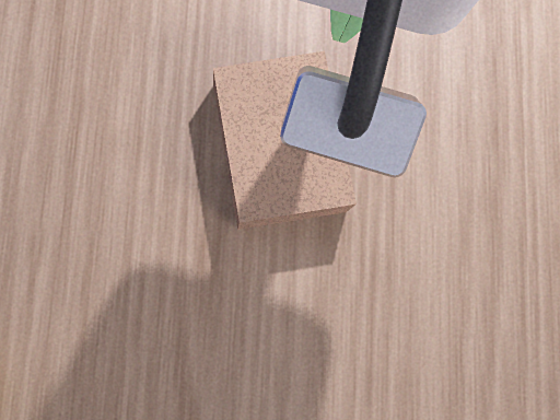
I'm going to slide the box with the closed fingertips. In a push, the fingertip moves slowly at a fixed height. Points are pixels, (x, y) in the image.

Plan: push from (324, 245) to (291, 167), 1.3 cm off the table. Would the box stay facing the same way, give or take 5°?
Yes
